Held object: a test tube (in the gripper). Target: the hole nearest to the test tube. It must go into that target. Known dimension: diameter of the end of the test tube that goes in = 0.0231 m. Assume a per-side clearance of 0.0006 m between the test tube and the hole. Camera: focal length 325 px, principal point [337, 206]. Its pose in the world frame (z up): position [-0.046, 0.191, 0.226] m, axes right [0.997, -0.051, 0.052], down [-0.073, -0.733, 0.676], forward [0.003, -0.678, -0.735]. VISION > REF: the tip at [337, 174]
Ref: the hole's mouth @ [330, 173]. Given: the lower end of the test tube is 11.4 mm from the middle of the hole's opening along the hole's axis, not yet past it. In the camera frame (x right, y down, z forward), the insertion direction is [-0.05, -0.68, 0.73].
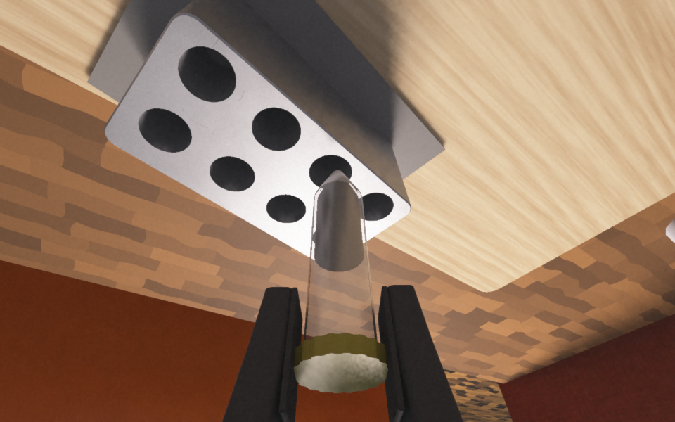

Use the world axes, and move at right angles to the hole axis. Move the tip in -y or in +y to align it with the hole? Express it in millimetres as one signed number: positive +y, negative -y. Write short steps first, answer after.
Move right ≈ -3.7 mm, along [1.00, 0.00, 0.00]
Move away from the camera ≈ 7.2 mm, along [0.00, -1.00, 0.00]
y: -3.7 × 0.0 + 7.2 × -1.0 = -7.2 mm
=> -7.2
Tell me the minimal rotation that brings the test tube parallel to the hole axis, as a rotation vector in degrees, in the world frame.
[1, 2, 0]
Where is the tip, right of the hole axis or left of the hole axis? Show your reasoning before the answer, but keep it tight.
Tip at [337, 174], hole at [330, 173]
Gap along the axis ≈ 11.4 mm
Pushed straight in, it lands at [336, 161]
Its miss has a component of 6.7 px right
Scale that way ≈ 1.81 px/mm
Offset = 6.7 / 1.81 = 3.7 mm
=> right
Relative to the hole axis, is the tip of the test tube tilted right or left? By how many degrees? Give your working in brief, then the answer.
Tip at [337, 174]
50 mm back along its center line: [338, 247]
If it were straight, that would be at [343, 249]
The difference has a component of 4.9 px left
At about 2.47 px/mm, that's 4.9 / 2.47 = 2.0 mm
Its back end leans asin(2.0 / 50) = 2° that way, so its tip points right
=> right, 2 degrees
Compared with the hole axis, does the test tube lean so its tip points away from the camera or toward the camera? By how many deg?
away, 1 degree
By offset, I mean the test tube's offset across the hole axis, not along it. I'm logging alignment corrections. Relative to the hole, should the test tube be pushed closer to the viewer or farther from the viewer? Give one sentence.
It should be pushed farther from the viewer.
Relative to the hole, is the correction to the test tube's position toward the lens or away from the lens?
Away from the lens
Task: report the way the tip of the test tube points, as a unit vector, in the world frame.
[0.04, -0.02, -1.00]
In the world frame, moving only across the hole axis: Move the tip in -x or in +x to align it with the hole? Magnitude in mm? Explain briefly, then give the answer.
Move right ≈ -3.7 mm, along [1.00, 0.00, 0.00]
Move away from the camera ≈ 7.2 mm, along [0.00, -1.00, 0.00]
x: -3.7 × 1.0 + 7.2 × 0.0 = -3.7 mm
=> -x, 3.7 mm
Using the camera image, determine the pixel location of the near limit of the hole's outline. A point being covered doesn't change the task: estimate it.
[329, 154]
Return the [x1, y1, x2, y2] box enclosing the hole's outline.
[308, 154, 352, 189]
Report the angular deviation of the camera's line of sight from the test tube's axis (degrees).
36 degrees
